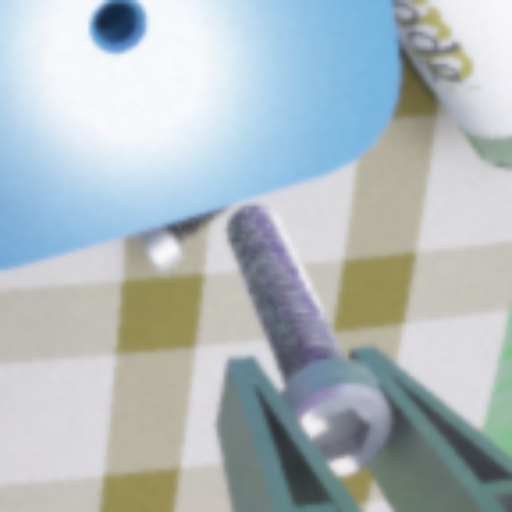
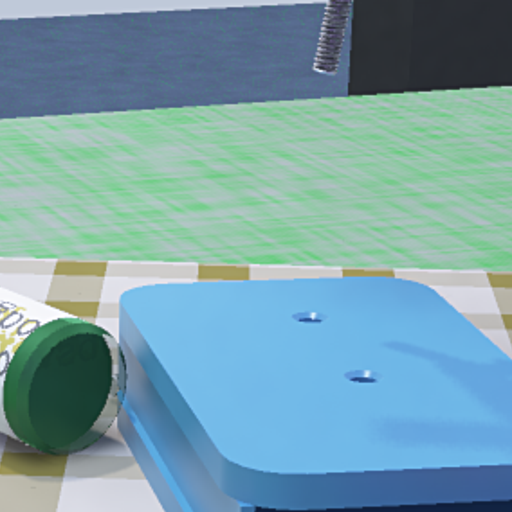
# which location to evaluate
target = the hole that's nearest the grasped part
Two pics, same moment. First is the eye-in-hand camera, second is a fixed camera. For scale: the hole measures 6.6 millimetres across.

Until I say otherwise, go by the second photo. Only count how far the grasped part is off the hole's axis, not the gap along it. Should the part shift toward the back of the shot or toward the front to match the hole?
Toward the front
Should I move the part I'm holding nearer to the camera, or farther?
I should move it nearer.
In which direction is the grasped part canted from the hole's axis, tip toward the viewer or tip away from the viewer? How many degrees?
2° away
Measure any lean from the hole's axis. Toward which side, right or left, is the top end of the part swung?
right
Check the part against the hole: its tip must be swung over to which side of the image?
Right
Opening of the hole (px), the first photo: [118, 25]
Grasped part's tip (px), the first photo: [251, 226]
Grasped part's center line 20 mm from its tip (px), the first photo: [289, 313]
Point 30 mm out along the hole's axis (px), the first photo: [178, 99]
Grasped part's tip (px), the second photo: [324, 71]
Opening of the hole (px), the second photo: [310, 317]
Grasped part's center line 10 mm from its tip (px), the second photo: [333, 29]
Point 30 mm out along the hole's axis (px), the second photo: [316, 198]
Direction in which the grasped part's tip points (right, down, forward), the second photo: [-0.15, 0.90, 0.41]
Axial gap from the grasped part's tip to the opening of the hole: 60 mm
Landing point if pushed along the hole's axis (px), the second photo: [311, 313]
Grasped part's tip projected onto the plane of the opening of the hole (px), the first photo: [114, 45]
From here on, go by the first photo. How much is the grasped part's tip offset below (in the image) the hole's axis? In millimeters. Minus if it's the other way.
3
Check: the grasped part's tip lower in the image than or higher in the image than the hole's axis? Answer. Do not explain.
Lower
